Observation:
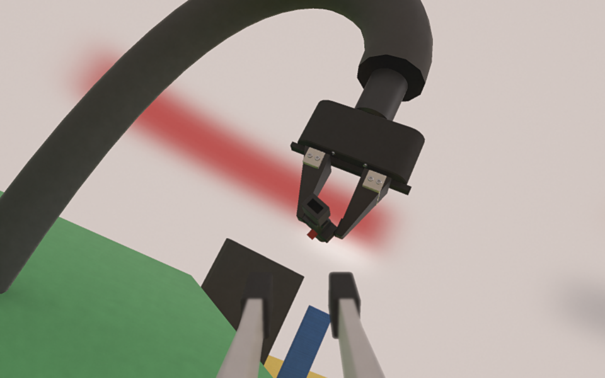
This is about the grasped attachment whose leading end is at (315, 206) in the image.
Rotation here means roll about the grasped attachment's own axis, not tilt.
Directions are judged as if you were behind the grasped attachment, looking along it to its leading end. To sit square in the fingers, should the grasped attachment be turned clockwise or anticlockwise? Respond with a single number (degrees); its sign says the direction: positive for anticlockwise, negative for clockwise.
-19
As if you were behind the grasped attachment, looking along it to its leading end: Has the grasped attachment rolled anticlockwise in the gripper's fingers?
yes
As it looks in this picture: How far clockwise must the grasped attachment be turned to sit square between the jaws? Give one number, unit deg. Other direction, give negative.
-19
